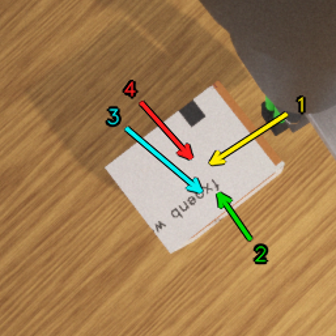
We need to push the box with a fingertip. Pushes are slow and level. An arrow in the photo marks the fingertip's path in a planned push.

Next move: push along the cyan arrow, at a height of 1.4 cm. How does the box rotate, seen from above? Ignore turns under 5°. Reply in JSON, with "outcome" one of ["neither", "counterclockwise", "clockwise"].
{"outcome": "counterclockwise"}
